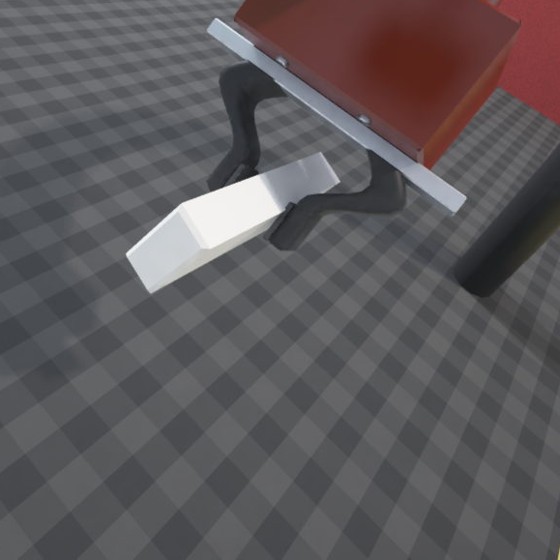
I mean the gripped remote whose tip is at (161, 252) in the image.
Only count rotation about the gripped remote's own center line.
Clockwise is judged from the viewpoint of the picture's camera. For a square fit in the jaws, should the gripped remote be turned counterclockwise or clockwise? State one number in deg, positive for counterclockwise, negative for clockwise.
21
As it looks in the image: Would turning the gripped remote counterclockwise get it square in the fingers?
yes
